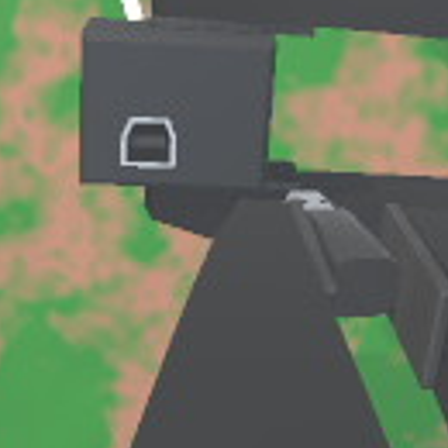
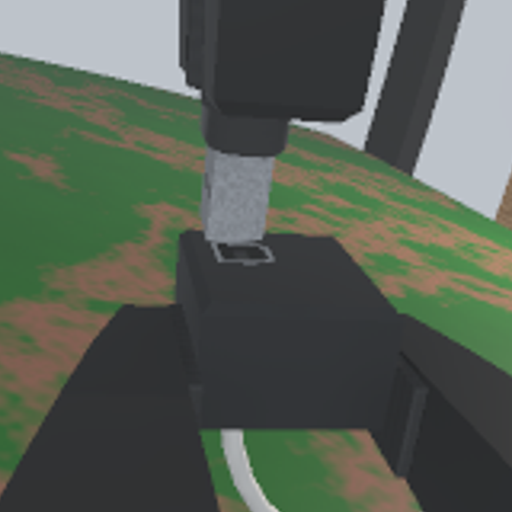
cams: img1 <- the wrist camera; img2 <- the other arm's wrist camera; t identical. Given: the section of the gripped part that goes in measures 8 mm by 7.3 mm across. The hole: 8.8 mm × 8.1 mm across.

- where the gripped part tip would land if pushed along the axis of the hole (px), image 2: [221, 321]
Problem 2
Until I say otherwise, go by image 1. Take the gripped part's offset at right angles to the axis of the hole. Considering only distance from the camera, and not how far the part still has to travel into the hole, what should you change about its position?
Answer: Move it closer to the camera
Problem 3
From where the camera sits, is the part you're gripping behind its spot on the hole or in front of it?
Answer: Behind
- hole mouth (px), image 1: [148, 142]
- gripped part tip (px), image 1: [302, 209]
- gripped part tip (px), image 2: [230, 229]
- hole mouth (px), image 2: [243, 252]
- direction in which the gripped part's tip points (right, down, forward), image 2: [-0.04, 0.87, 0.50]
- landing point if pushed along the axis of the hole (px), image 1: [292, 186]
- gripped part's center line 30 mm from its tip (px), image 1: [356, 279]
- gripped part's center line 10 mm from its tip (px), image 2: [240, 155]
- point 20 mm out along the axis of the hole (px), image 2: [253, 135]
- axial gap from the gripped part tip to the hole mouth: 1.27 cm
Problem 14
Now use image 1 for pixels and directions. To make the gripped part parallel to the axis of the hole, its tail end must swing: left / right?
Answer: left
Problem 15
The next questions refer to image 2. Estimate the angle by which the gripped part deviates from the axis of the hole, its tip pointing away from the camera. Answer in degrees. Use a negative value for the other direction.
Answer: 8
